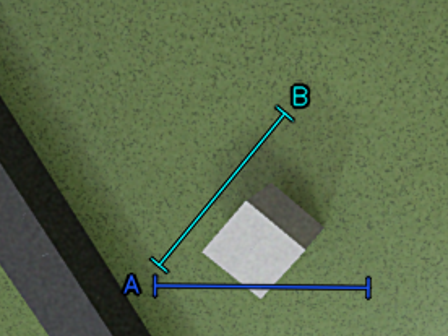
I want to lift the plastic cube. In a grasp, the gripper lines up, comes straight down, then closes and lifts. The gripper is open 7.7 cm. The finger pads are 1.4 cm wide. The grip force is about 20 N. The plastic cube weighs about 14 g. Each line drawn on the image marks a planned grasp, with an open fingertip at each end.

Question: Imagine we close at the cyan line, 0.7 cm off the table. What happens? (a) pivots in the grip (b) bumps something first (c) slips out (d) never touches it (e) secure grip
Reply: d
